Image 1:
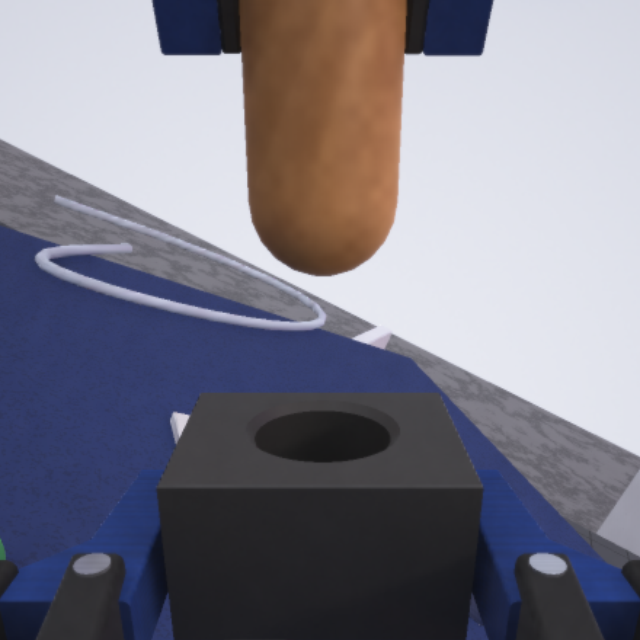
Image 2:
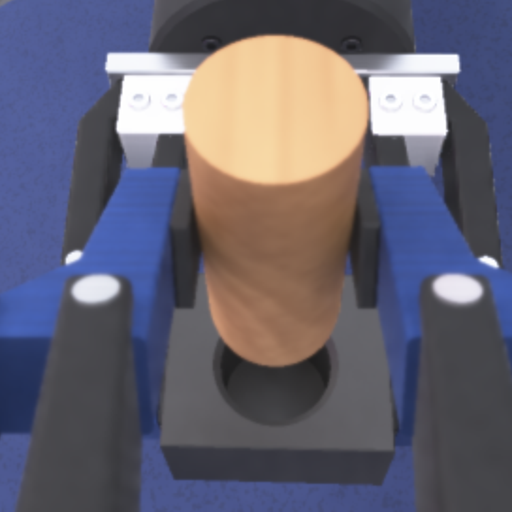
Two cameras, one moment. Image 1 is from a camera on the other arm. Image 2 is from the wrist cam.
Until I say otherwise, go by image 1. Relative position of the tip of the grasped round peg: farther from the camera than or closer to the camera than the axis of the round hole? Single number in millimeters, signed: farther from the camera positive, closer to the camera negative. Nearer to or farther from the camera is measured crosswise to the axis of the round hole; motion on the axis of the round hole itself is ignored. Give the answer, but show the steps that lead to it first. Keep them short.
Image 1: tip at [323, 273], round hole at [322, 428]
Image 2: tip at [274, 324], round hole at [275, 362]
Let g be the gap along the axis, d the offset away from image 1's camera, and s the offset to the right in image 1
s ≈ 0.0 mm
In image 1 it looks 21.9 mm out along the axis: 0.92 g + 0.4 d = 21.9
In image 2 it looks 6.0 mm out along the axis: 0.34 g - 0.94 d + 0.02 s = 6.0
Solving: g = 23.0 mm, d = 1.9 mm
So: +1.9
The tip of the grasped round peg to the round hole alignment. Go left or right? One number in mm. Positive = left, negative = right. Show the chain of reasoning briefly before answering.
Tip at [323, 273], round hole at [322, 428]
Gap along the axis ≈ 23.0 mm
Pushed straight in, it lands at [322, 423]
Its miss has a component of 0.2 px right
Scale that way ≈ 6.47 px/mm
Offset = 0.2 / 6.47 = 0.0 mm
So: 0.0
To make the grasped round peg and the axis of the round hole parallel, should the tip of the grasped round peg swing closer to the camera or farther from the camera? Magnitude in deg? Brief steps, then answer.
If it were straight, the grasped round peg would be seen about 80° from end-on
It's seen about 79° from end-on
Its tail end leans 80 - 79 = 1° closer to the camera, so its tip points farther from the camera
So: 1° closer
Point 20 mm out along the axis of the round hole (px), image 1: [322, 297]
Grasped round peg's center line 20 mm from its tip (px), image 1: [322, 116]
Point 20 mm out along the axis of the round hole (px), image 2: [275, 321]
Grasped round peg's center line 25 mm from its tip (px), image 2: [274, 253]
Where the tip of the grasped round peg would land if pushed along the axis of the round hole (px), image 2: [275, 372]
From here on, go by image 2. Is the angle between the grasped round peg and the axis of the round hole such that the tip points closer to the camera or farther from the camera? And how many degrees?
1° closer
